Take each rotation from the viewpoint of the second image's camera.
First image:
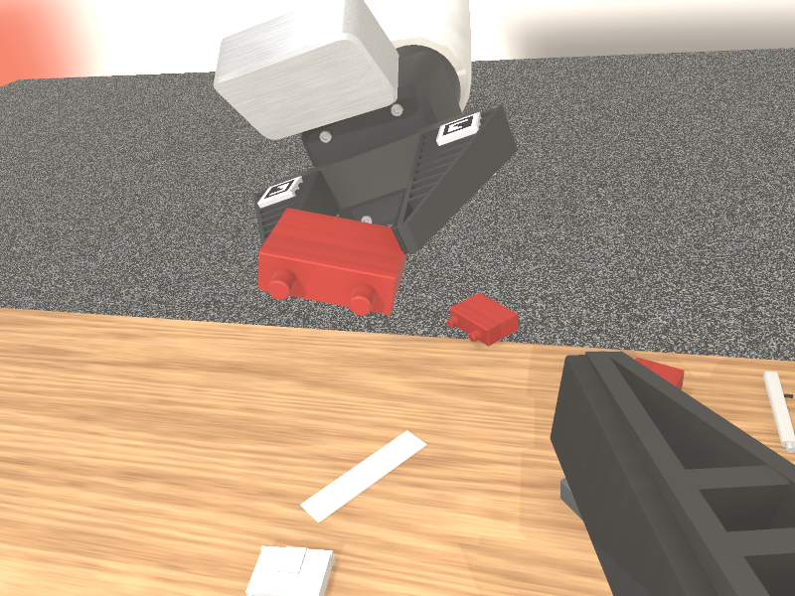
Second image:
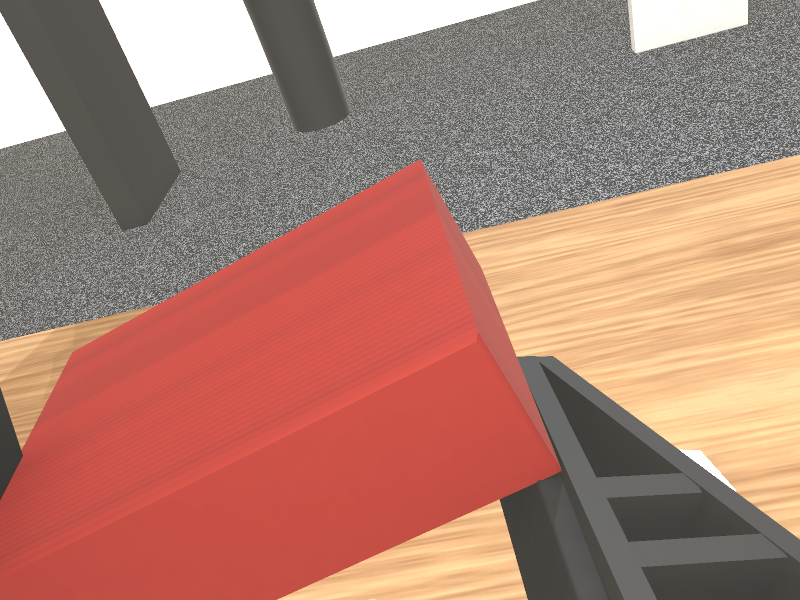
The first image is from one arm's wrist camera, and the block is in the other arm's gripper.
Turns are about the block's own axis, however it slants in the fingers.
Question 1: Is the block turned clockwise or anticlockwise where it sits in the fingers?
Anticlockwise
